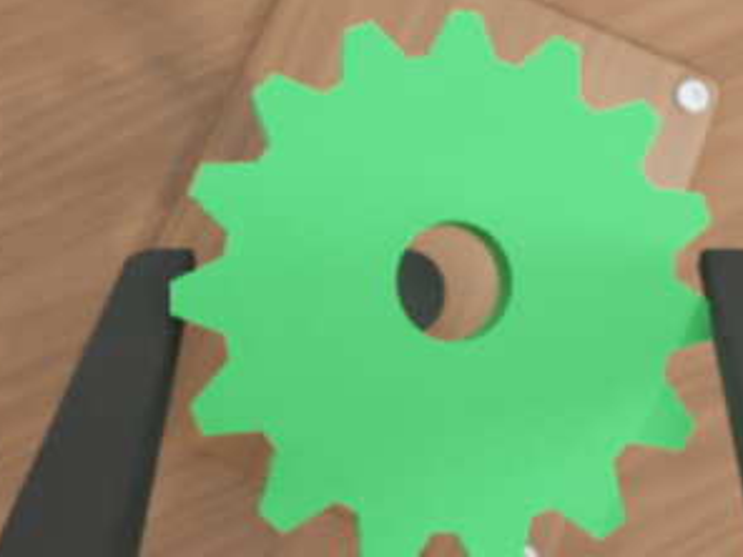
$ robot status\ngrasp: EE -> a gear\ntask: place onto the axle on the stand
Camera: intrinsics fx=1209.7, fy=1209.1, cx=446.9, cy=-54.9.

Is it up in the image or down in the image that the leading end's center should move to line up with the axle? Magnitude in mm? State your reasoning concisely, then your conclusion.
Leading end at (443, 282), axle at (403, 292)
Gap along the axis ≈ 27.4 mm
Pushed straight on, it lands at (428, 293)
Its miss has a component of 1.5 px down in the image
Scale that way ≈ 8.23 px/mm
Offset = 1.5 / 8.23 = 0.2 mm
So: up, 0.2 mm
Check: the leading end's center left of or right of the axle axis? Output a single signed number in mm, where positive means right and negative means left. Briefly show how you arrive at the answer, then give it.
Leading end at (443, 282), axle at (403, 292)
Gap along the axis ≈ 27.4 mm
Pushed straight on, it lands at (428, 293)
Its miss has a component of 25.0 px right
Scale that way ≈ 7.92 px/mm
Offset = 25.0 / 7.92 = 3.2 mm
So: 3.2
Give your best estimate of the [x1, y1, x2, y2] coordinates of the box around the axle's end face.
[361, 248, 446, 336]
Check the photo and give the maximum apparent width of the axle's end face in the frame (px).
88 px
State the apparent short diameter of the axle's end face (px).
84 px
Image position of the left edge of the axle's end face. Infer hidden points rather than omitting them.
(361, 292)
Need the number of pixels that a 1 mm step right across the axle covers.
7.9
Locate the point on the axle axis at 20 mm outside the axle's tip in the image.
(410, 284)
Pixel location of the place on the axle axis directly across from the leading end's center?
(413, 281)
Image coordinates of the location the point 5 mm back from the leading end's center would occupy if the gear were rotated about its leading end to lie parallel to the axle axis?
(446, 280)
